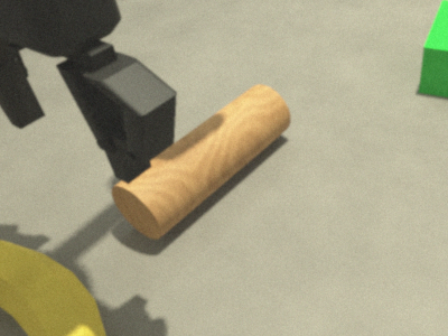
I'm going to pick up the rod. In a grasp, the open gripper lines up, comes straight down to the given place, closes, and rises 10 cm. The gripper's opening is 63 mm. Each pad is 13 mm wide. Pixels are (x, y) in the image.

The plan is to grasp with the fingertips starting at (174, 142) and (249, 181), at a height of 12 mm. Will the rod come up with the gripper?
Yes.
